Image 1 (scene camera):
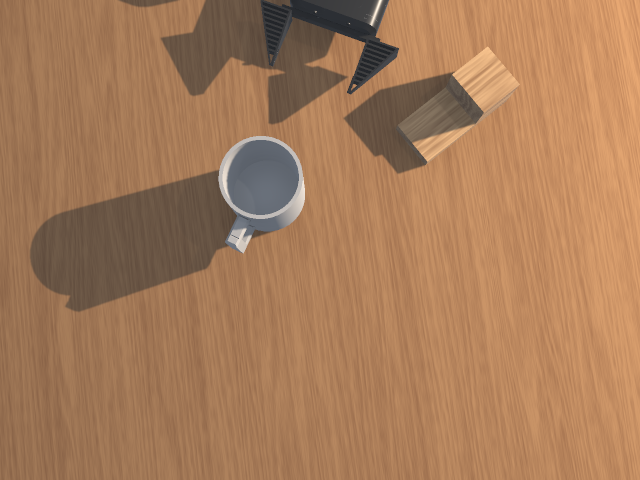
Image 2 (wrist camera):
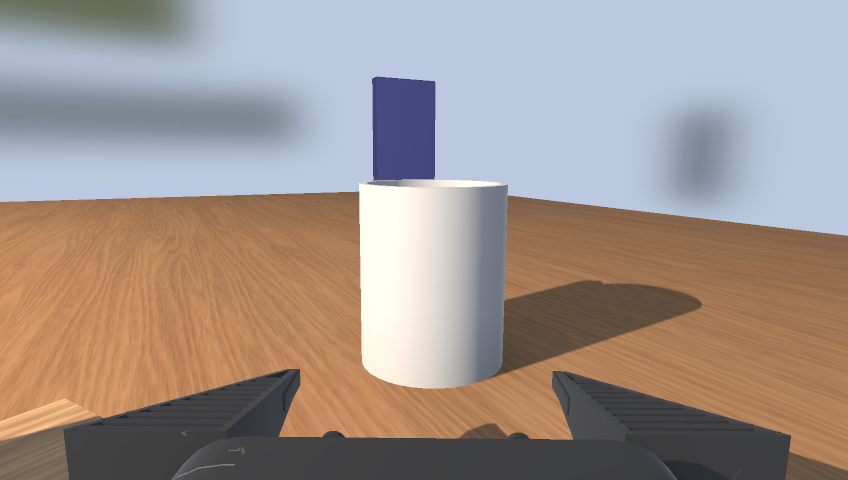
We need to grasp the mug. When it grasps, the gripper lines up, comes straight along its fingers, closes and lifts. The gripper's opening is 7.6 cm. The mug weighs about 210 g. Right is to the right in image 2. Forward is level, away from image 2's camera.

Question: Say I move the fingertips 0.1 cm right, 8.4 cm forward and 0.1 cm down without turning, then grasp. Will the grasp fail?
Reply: Yes.

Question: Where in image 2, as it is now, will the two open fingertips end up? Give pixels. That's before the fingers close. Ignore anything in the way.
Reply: (346, 302) and (510, 304)

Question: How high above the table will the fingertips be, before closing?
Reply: 3.9 cm
